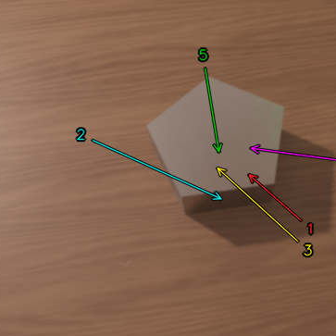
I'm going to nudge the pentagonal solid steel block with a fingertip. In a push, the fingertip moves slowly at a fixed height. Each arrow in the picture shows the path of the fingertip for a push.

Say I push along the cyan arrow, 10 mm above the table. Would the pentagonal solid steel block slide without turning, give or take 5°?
No
